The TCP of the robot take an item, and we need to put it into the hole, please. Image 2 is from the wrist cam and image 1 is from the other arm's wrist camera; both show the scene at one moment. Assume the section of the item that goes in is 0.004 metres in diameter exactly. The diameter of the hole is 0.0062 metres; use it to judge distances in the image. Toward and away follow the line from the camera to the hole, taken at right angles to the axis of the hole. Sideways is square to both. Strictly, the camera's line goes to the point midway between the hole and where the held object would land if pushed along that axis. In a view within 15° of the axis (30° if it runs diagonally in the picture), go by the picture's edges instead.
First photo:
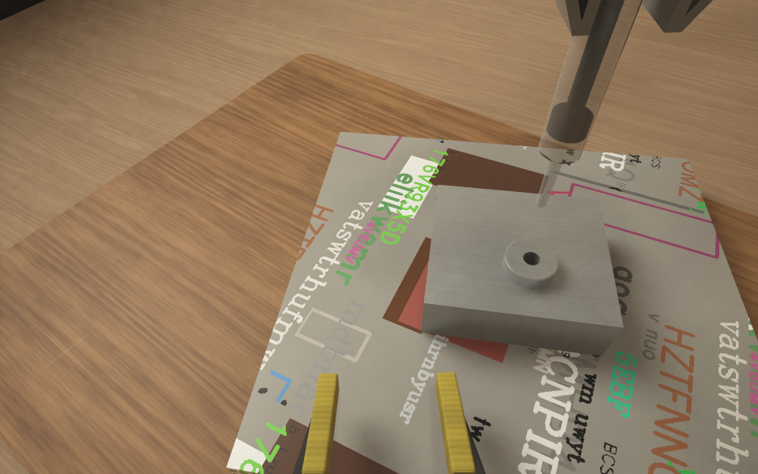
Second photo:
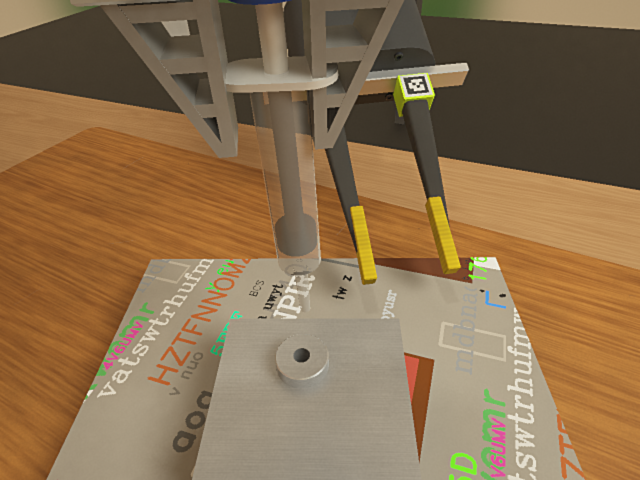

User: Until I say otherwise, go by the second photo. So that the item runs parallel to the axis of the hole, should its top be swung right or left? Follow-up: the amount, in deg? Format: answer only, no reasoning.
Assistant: right, 1 degree
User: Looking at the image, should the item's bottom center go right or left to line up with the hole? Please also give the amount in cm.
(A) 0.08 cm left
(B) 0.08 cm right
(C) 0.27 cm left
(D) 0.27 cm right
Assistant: C
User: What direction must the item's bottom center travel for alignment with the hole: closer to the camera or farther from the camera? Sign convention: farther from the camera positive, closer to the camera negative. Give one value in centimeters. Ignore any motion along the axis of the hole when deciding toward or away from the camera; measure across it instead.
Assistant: 0.17
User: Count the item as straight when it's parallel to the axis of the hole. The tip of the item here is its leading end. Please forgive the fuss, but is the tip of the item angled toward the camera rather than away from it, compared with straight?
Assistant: No
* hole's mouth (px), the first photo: (531, 258)
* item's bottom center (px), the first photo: (540, 204)
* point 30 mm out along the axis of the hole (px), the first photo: (552, 202)
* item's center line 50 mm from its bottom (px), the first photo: (591, 60)
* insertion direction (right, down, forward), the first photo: [0.03, 0.64, 0.77]
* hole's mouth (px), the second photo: (301, 355)
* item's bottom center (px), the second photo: (305, 308)
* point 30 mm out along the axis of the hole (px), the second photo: (295, 300)
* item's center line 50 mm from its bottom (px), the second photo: (289, 177)
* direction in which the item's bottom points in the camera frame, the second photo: [0.05, 0.73, 0.68]
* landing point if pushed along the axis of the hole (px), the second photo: (309, 358)
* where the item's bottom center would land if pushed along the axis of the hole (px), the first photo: (523, 254)
